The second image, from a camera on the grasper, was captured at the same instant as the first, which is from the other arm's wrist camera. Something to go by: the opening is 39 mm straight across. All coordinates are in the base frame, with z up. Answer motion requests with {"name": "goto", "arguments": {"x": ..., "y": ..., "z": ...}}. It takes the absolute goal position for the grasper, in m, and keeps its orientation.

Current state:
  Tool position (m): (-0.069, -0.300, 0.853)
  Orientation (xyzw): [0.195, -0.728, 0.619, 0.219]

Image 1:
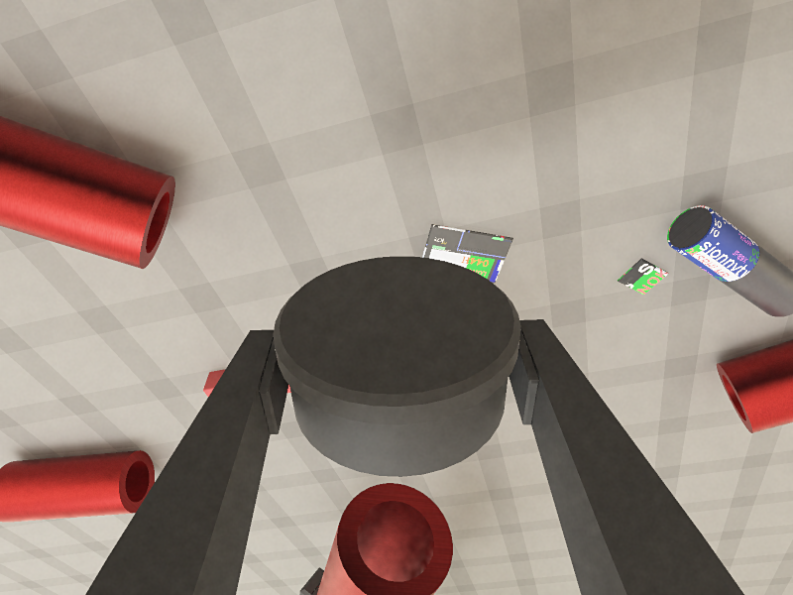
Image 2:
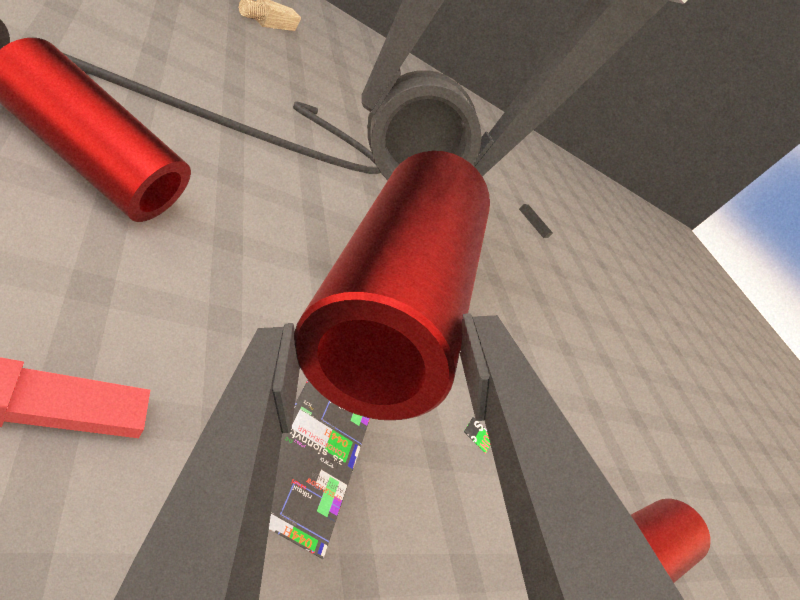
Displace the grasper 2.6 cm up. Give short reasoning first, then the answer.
Now at (-0.069, -0.300, 0.853)
Move by (0.000, 0.000, 0.026)
x: -0.069 + 0.000 = -0.069
y: -0.300 + 0.000 = -0.300
z: 0.853 + 0.026 = 0.879
=> {"name": "goto", "arguments": {"x": -0.069, "y": -0.300, "z": 0.879}}
